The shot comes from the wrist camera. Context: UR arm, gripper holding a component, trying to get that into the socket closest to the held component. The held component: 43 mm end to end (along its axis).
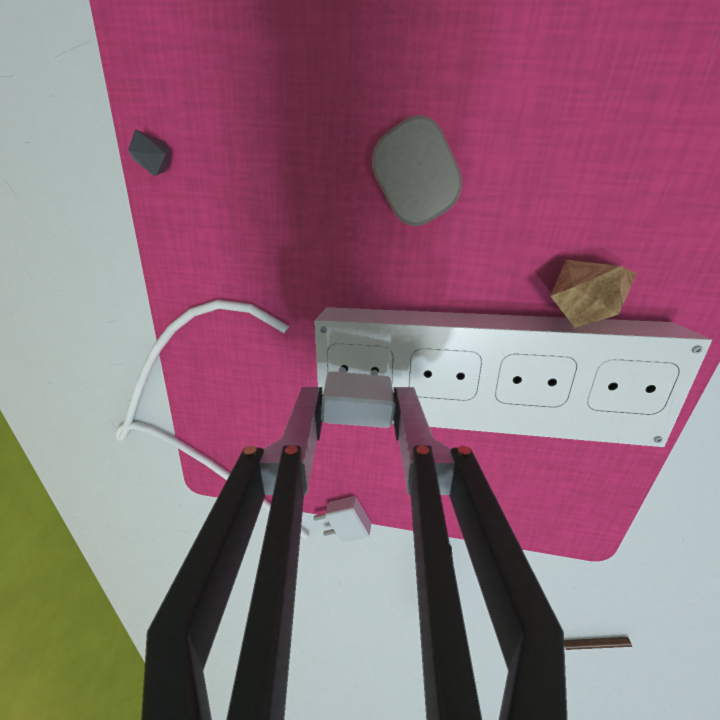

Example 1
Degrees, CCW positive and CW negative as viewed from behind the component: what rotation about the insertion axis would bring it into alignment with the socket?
6°
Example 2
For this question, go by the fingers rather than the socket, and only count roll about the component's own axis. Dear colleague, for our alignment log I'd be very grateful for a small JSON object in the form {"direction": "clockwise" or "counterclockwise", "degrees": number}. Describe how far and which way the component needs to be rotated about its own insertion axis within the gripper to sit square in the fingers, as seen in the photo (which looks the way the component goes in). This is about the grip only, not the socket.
{"direction": "counterclockwise", "degrees": 6}
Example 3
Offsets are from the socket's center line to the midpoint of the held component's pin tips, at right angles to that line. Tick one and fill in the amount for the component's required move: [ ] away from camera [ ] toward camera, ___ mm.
Away from camera, 2 mm
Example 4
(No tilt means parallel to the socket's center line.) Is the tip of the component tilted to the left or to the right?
The tip is tilted to the left.
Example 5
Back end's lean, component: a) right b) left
a
